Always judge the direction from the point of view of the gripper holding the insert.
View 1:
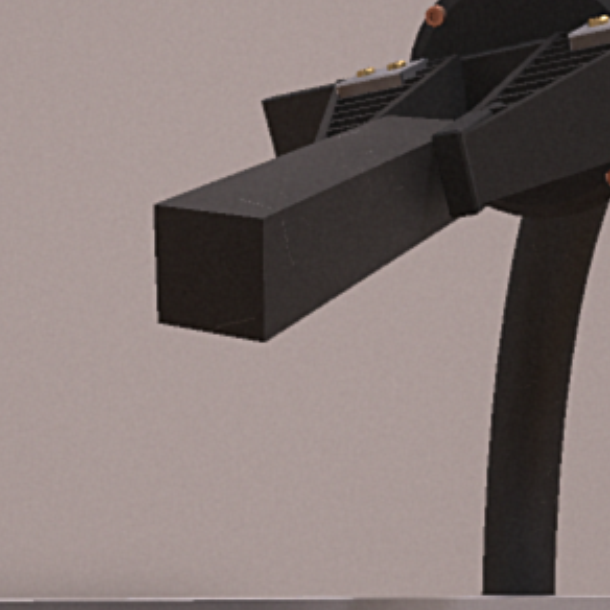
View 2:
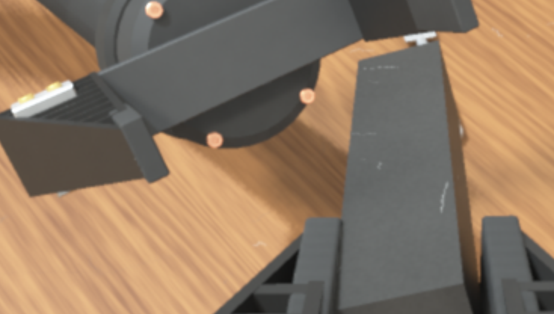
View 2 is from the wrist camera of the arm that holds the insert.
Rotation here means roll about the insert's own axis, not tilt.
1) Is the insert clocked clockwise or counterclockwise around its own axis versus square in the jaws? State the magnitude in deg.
14° counterclockwise
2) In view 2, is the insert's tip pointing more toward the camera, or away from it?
away
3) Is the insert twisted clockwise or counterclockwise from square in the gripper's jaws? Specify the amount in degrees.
14° counterclockwise
